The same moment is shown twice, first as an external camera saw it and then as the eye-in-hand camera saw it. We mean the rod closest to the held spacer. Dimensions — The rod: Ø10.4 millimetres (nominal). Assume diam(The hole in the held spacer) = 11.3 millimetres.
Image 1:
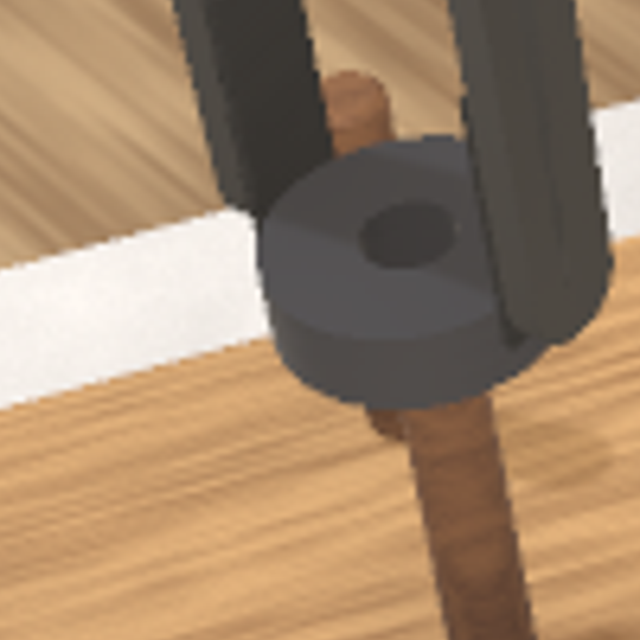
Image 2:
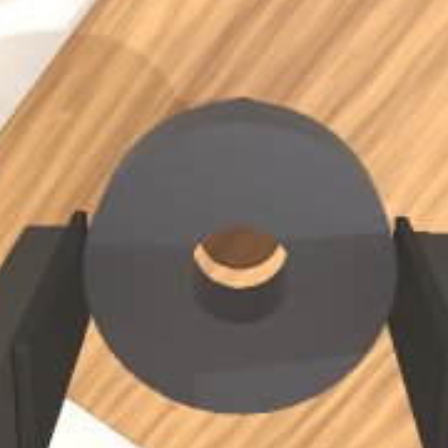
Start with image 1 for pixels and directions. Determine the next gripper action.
It's lined up and straight, so slide it straight on.
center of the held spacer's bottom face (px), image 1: x=423, y=307
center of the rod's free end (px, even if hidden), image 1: x=431, y=335
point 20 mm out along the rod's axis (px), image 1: x=404, y=199
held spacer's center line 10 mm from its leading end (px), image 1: x=409, y=239
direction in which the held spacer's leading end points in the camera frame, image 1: [0.08, 0.78, 0.62]
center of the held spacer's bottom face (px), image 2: x=240, y=242
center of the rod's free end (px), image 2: x=240, y=233
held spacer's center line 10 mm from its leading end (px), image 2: x=239, y=274
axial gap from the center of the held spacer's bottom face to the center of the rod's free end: 4 mm
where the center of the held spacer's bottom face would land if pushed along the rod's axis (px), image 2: x=240, y=230
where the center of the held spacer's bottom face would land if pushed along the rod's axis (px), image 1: x=429, y=336
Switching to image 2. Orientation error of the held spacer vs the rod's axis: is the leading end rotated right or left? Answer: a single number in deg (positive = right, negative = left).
0
